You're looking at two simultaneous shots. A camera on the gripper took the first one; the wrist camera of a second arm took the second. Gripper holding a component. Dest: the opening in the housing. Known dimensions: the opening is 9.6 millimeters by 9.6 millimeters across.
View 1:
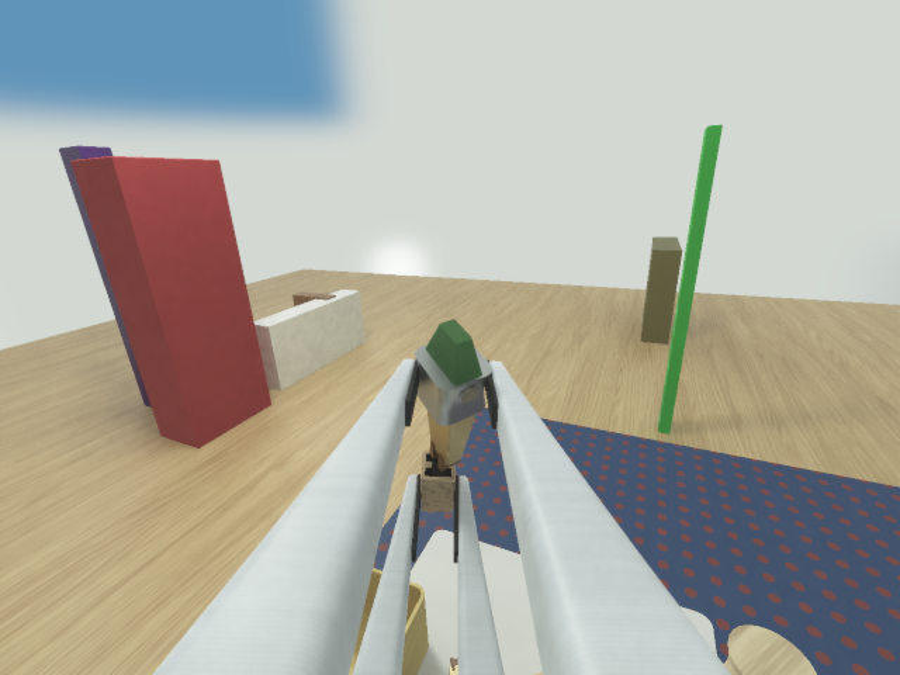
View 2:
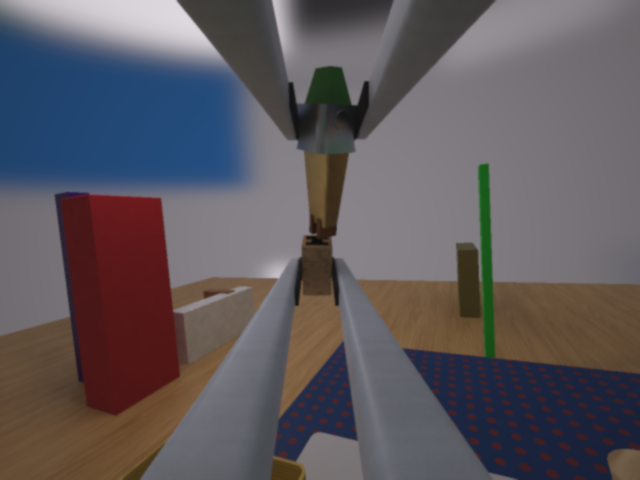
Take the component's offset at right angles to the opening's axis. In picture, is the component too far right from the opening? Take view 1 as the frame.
Yes
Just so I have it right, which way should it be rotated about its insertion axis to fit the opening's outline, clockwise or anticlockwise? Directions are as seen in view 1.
Clockwise
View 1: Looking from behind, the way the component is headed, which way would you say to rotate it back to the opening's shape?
Clockwise.
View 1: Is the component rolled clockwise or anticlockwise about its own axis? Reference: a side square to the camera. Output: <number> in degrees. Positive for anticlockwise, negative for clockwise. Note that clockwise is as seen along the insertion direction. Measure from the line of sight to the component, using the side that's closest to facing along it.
33.9
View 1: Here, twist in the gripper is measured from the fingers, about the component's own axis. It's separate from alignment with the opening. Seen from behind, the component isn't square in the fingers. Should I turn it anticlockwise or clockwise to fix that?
clockwise
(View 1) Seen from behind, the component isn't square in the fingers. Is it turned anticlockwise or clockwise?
anticlockwise
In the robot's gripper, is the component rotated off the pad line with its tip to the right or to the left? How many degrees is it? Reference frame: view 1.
2.4° left
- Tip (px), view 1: [445, 458]
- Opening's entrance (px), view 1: [438, 464]
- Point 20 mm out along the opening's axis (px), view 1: [439, 432]
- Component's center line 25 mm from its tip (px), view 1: [448, 415]
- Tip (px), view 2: [322, 234]
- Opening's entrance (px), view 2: [316, 240]
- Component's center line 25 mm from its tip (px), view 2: [324, 175]
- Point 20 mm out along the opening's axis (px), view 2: [317, 194]
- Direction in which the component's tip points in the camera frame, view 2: [-0.03, 0.91, 0.41]
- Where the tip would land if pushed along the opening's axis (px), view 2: [322, 239]
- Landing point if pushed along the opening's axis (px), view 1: [445, 461]
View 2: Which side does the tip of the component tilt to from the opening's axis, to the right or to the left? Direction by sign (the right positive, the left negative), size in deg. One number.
-1.3
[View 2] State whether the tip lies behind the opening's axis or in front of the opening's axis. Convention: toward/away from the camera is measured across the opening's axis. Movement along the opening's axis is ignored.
Behind
